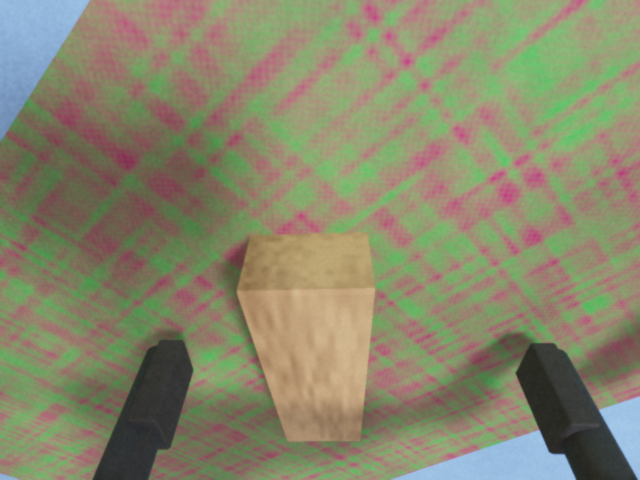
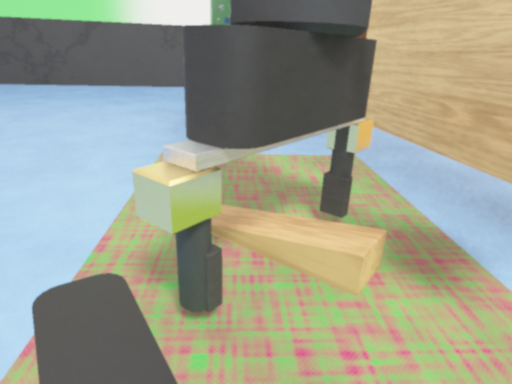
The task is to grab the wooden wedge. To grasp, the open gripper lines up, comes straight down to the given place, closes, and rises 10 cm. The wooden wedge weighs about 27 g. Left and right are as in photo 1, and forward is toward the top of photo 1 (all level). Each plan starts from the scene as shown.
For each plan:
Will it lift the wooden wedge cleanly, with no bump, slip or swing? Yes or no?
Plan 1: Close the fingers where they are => Yes
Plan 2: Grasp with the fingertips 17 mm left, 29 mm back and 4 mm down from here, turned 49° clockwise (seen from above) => No
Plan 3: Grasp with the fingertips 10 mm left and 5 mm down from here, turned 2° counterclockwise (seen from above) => Yes
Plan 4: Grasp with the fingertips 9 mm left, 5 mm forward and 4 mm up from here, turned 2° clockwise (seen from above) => Yes
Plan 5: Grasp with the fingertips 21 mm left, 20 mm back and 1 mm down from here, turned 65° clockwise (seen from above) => No
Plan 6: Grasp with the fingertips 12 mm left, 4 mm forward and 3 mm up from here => Yes
